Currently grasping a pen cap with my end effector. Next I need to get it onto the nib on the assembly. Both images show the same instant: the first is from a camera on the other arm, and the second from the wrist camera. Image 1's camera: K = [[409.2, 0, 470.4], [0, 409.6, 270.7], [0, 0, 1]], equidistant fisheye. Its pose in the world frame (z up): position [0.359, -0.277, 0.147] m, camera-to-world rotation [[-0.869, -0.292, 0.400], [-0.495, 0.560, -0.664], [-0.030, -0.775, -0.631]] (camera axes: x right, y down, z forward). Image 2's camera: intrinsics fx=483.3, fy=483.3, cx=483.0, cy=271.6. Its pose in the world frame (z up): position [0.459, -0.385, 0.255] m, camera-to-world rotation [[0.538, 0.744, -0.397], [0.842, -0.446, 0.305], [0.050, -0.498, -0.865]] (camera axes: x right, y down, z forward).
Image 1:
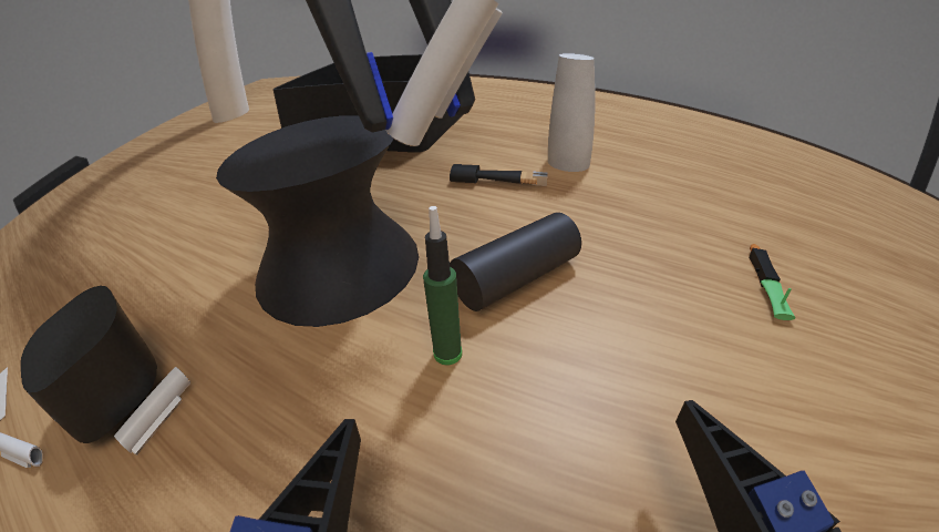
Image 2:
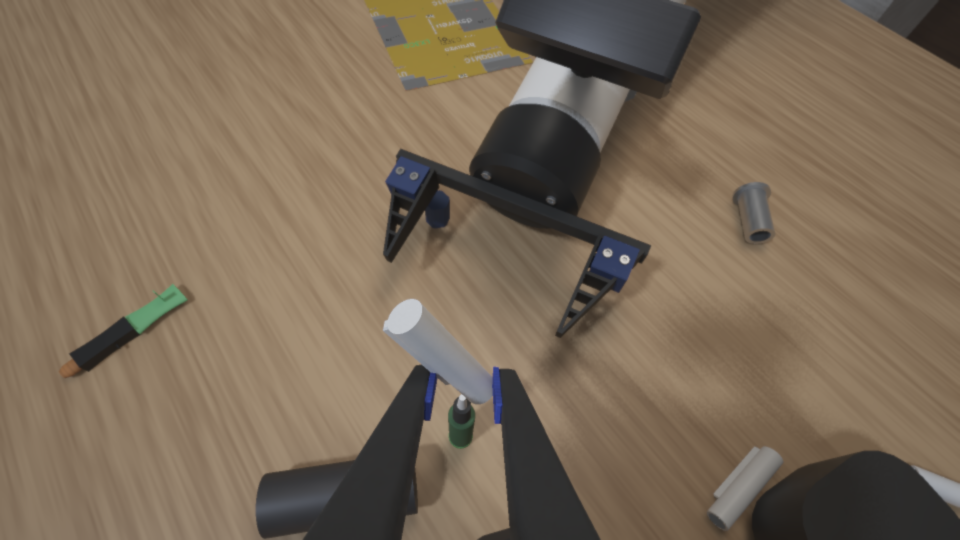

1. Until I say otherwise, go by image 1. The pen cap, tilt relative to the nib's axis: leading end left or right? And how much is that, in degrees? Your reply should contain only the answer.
Left, 31°
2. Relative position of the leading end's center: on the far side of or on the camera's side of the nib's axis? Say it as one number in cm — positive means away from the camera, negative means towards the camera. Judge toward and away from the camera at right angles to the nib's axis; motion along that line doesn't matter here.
+0.15
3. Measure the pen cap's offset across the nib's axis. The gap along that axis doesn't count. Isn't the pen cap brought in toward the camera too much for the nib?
No
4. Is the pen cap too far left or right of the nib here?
left
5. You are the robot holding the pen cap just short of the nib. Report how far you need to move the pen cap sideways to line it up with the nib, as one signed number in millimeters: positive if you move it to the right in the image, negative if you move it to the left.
+6.4 mm
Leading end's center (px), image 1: (402,136)
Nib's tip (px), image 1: (433,207)
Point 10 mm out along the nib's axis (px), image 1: (430,177)
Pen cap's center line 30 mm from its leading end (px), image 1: (455,36)
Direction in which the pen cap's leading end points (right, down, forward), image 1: [-0.48, 0.72, 0.49]
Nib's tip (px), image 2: (462,397)
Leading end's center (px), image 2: (481,389)
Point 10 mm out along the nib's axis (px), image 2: (462,389)
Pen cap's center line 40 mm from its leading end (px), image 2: (410,321)
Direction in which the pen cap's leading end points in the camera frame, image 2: [0.44, 0.59, 0.68]
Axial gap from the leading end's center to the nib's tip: 2.22 cm
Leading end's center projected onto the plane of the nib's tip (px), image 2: (478,407)
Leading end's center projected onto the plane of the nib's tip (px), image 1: (410,208)
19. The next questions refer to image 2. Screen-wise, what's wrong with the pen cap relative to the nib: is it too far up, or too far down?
It's too far down on the screen.
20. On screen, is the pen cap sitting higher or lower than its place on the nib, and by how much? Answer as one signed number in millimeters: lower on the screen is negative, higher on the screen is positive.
-3.5 mm
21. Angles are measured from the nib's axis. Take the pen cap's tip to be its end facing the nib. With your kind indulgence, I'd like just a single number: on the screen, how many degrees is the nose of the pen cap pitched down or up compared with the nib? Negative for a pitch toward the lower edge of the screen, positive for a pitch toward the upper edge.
-10°
